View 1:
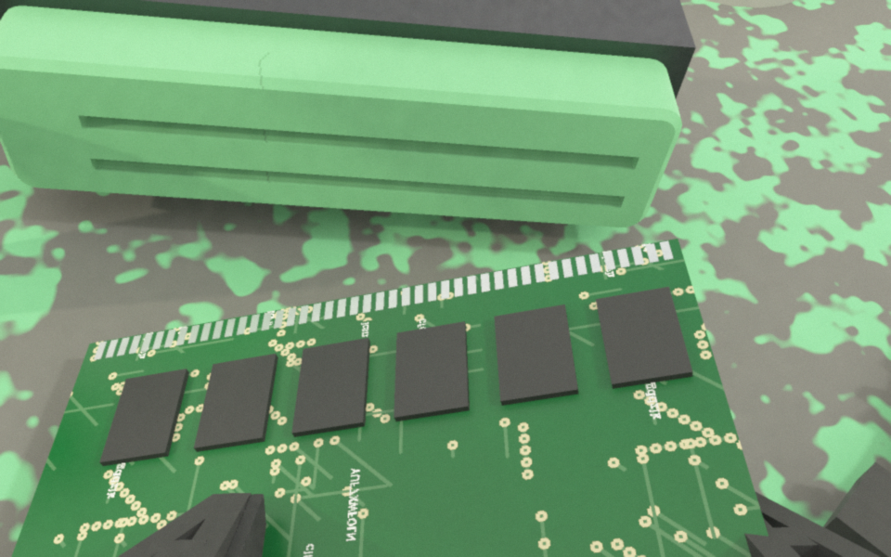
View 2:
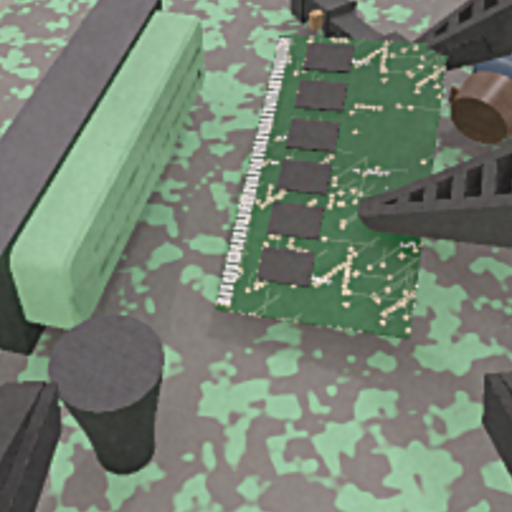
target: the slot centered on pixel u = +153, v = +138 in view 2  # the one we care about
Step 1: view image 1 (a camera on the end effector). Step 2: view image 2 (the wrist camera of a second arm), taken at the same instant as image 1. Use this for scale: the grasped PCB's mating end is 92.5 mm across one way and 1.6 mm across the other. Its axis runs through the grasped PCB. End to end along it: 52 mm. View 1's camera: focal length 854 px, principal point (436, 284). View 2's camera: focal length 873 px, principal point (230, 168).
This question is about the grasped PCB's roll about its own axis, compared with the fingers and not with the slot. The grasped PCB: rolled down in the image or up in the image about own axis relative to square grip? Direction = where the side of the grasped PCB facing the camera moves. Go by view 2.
down

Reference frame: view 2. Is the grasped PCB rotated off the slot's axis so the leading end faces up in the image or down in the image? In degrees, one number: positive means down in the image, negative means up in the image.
3

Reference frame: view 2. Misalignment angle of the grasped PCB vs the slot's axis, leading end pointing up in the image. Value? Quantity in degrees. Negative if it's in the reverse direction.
-3

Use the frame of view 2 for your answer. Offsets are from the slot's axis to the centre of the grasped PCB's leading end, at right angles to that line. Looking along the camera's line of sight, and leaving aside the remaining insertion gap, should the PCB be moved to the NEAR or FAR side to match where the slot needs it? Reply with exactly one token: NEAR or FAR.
NEAR

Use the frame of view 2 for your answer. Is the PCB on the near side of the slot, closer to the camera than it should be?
No

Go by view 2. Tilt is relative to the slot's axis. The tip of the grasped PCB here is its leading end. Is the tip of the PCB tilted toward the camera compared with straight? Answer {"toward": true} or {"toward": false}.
{"toward": false}

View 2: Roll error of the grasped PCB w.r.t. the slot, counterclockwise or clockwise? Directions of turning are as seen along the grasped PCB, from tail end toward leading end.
counterclockwise
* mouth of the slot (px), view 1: (365, 143)
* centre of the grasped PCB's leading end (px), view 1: (367, 296)
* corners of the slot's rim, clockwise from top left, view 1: (85, 115), (632, 156), (628, 169), (89, 129)
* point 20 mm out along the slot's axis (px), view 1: (359, 229)
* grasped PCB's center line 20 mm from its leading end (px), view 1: (360, 403)
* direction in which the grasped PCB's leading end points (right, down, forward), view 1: [-0.01, -0.71, 0.70]
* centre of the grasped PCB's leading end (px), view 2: (249, 161)
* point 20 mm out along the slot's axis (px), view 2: (218, 148)
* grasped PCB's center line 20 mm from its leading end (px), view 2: (316, 168)
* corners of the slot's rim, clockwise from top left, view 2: (197, 47), (198, 54), (97, 253), (95, 246)
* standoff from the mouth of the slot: 28.9 mm
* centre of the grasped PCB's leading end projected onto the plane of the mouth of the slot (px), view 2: (157, 147)
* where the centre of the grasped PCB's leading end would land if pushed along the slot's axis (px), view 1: (375, 167)

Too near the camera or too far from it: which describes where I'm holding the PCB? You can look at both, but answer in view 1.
Too far from it.

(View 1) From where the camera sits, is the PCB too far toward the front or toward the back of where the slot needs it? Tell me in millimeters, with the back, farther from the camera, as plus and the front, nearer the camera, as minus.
+5.3 mm

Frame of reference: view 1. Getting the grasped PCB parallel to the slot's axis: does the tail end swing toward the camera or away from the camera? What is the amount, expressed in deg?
5° away
